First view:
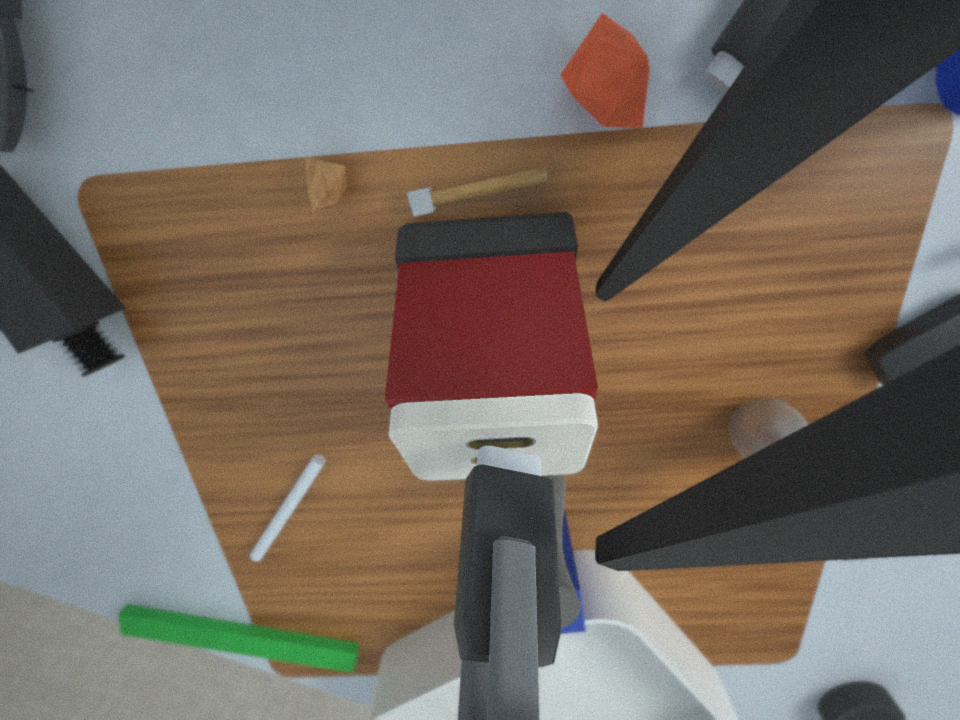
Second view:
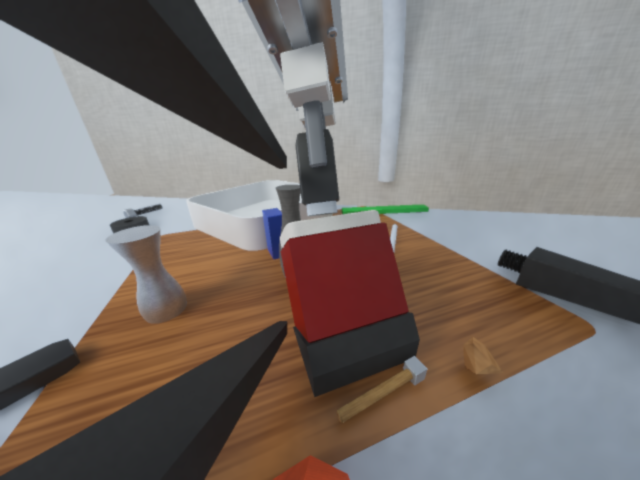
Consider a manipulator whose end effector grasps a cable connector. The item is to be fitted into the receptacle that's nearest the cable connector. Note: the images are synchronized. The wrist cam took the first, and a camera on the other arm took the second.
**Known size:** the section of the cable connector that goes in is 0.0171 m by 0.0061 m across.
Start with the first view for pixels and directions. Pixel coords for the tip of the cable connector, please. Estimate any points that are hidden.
(509, 455)

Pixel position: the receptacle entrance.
(500, 443)

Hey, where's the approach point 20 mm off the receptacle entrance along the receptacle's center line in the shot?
(504, 519)

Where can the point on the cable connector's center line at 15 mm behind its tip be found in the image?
(508, 510)

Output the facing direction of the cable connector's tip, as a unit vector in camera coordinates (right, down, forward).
[0.04, -0.75, 0.66]

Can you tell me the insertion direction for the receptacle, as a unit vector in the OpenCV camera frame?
[-0.02, -0.84, 0.53]

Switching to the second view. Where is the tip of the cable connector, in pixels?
(322, 214)

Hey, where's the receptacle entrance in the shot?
(327, 221)

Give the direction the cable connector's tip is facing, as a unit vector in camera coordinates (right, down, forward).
[0.11, 0.99, 0.02]

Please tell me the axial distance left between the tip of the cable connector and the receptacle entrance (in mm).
3.9

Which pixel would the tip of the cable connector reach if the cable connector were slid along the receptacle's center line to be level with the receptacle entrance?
(324, 221)

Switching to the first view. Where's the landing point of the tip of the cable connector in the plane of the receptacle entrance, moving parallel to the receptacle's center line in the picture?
(508, 441)

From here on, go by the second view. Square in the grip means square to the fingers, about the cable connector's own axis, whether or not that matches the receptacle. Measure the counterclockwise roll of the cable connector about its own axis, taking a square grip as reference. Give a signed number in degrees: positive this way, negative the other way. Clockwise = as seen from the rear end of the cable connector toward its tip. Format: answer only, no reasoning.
+3.9

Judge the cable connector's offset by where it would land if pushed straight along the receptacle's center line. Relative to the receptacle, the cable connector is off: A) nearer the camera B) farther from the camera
A

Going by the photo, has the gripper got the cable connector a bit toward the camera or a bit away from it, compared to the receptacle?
A bit toward the camera, 1.9 mm.

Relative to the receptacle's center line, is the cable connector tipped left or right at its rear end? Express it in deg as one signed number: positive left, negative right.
-6.1

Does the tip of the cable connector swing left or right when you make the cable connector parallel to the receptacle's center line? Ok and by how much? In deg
6.1 deg right

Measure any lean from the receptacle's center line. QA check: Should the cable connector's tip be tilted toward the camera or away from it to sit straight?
The tip should be tilted 7.8° toward the camera.

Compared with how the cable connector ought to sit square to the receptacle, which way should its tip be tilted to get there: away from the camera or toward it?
Toward it

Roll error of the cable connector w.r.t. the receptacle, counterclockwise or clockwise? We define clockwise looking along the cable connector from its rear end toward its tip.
clockwise

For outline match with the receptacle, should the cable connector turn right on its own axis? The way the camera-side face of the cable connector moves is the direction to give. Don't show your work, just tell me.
yes

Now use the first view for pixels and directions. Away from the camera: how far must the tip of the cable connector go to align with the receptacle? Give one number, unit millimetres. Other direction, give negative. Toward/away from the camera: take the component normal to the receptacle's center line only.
+1.3

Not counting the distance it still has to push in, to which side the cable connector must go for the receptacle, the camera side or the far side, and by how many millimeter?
To the far side, 1.3 mm.
